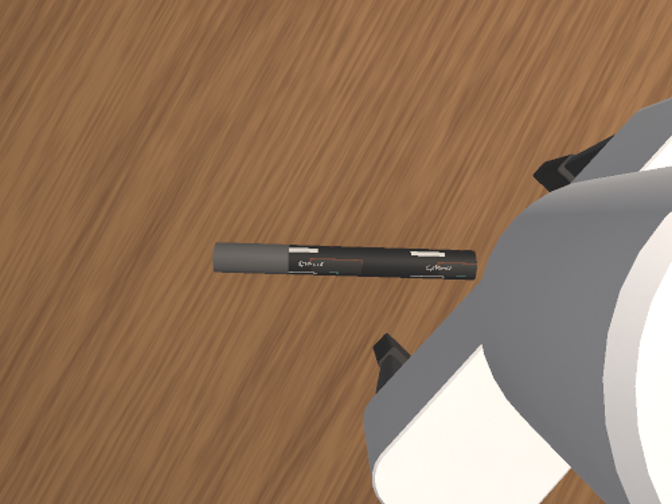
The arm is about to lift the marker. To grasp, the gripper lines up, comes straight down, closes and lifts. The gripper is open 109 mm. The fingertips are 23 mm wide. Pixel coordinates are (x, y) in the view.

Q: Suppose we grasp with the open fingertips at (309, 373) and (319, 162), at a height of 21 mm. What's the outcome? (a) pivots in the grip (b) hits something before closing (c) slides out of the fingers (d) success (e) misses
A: e
